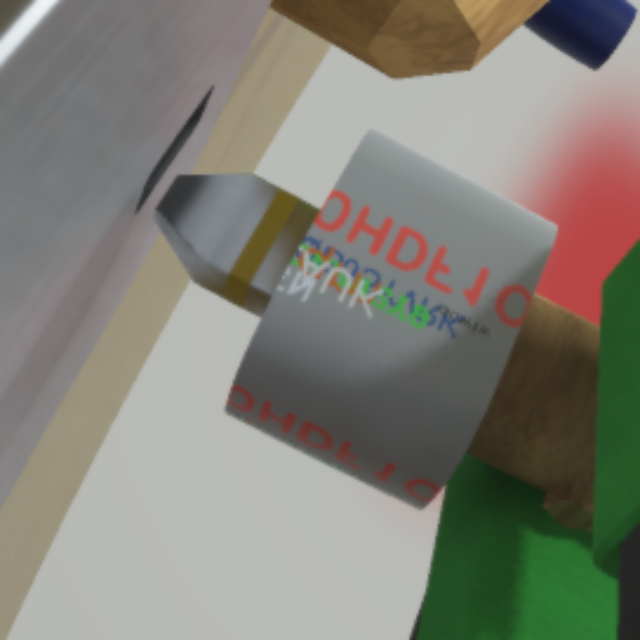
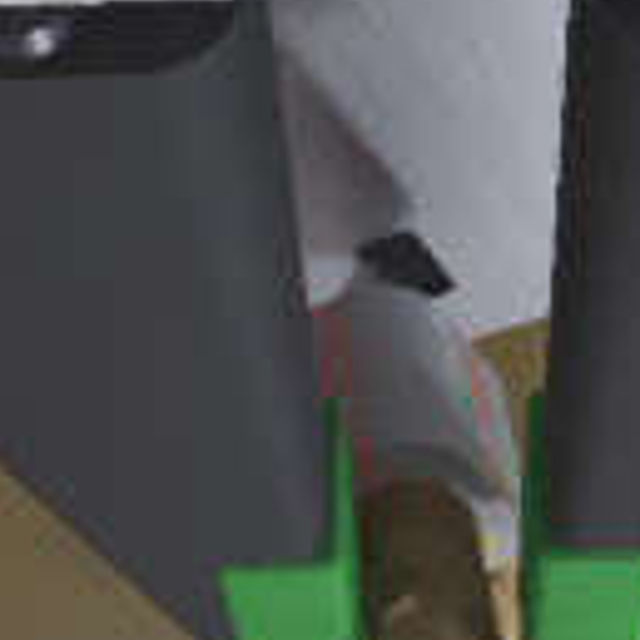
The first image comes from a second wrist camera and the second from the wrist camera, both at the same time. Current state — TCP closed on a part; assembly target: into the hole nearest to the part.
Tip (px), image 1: (165, 197)
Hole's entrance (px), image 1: (174, 149)
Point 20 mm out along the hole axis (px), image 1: (378, 272)
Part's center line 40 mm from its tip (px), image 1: (587, 414)
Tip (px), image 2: (371, 274)
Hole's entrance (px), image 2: (406, 269)
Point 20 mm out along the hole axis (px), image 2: (415, 434)
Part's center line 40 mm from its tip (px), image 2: (429, 609)
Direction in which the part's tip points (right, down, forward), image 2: [-0.15, -0.88, 0.46]
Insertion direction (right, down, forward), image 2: [-0.05, -0.91, 0.42]
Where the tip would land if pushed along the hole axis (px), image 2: (370, 263)
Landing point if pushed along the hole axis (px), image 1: (152, 188)
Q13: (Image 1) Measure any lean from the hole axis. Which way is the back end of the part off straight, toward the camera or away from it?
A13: Toward the camera, by 5.5°.
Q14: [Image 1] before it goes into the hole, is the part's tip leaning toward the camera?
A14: no
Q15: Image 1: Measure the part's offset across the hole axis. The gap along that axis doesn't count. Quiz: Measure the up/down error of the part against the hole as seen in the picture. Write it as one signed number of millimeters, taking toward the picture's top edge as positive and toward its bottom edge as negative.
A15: -3.7 mm
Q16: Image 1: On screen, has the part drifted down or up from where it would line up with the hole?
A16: Down
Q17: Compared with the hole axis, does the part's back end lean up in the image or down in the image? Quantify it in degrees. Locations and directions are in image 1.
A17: Up, 3.2°
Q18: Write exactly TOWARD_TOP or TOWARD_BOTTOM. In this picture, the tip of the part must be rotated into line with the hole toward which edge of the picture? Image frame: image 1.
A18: TOWARD_TOP
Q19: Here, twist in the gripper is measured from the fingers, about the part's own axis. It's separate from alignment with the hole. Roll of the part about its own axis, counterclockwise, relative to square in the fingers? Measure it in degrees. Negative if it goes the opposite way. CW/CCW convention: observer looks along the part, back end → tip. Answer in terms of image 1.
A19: 26.6
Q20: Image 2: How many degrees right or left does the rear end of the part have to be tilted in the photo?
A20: 5.7° left.
